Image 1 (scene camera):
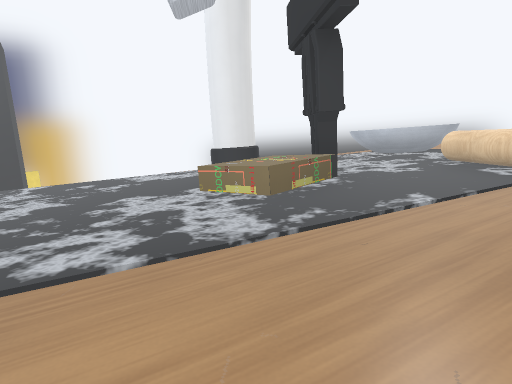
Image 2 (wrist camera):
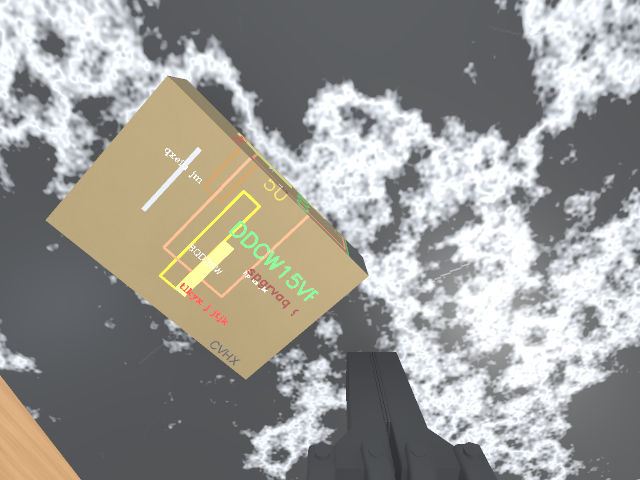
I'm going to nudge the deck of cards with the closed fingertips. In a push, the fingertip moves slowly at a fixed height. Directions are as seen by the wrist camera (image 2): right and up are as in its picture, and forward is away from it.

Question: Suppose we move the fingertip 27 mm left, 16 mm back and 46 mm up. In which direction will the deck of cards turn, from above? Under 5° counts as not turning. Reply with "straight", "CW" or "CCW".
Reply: CCW

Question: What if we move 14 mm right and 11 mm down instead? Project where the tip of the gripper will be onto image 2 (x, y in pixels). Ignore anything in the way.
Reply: (404, 395)
